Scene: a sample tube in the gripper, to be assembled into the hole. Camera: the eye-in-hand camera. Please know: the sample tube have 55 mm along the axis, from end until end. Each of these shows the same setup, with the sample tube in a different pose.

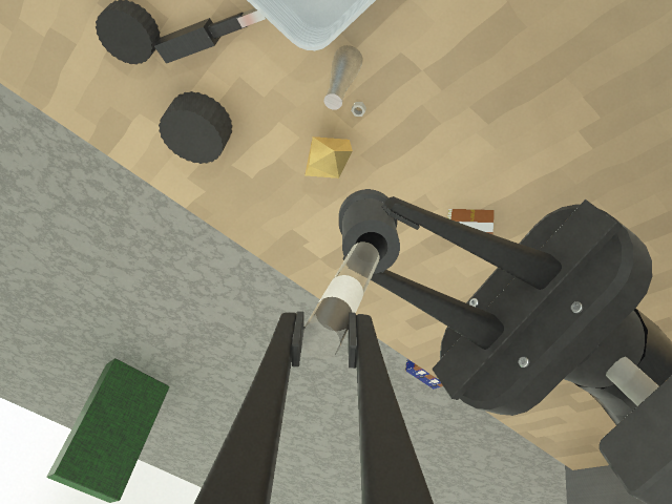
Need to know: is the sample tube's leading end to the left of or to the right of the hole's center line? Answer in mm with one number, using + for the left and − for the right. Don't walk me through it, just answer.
2
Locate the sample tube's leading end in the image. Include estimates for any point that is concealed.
x=364, y=255
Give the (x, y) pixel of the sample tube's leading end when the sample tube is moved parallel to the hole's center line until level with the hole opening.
x=364, y=247
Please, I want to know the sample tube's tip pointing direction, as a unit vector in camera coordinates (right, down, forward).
[0.24, -0.37, 0.90]
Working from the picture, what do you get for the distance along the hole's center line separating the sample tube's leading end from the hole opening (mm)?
7

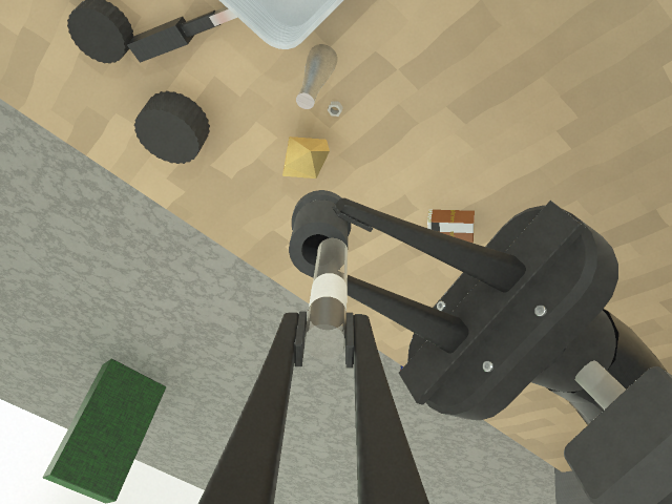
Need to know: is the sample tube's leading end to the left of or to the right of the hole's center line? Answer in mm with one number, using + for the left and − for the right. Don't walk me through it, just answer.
-5
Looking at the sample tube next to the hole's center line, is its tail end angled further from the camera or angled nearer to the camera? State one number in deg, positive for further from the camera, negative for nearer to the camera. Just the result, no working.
2
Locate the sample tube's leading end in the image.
x=332, y=250
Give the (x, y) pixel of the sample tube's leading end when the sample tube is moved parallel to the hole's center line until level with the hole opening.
x=332, y=249
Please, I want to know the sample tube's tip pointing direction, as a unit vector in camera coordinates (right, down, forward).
[0.03, -0.40, 0.92]
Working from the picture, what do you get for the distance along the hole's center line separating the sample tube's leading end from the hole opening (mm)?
1

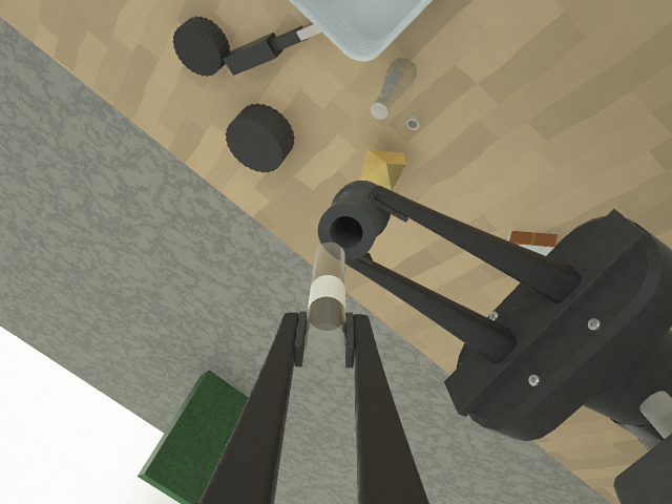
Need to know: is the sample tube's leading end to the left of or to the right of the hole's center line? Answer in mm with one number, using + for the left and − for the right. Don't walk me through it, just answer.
4
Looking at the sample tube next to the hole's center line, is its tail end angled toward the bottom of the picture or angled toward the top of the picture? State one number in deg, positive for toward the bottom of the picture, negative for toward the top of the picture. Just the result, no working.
3
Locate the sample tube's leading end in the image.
x=330, y=255
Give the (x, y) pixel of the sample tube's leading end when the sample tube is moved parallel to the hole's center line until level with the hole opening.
x=333, y=249
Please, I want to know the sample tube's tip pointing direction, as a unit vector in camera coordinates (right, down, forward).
[0.01, -0.37, 0.93]
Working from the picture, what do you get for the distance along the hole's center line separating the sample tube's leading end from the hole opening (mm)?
6

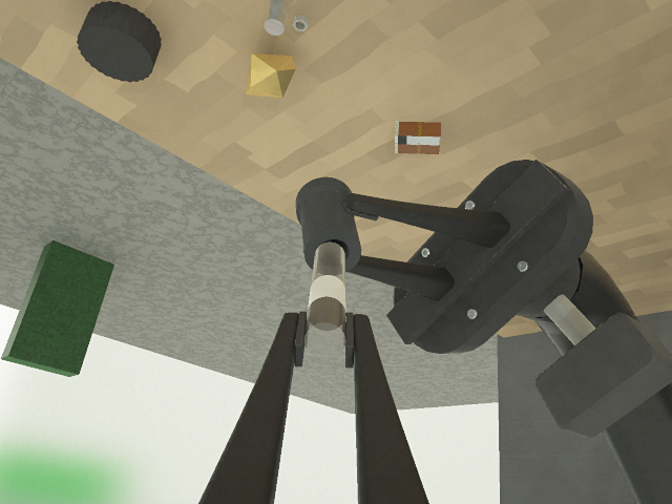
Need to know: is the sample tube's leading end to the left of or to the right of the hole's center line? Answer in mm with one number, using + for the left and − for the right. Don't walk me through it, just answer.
1
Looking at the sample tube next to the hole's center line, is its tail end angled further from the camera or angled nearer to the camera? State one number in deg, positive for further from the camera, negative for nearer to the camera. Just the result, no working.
-15
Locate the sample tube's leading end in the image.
x=330, y=255
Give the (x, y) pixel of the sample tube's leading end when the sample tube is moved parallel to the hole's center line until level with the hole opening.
x=328, y=245
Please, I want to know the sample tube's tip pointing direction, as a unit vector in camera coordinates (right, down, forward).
[0.01, -0.37, 0.93]
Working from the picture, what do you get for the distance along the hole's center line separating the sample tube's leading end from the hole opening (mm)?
5
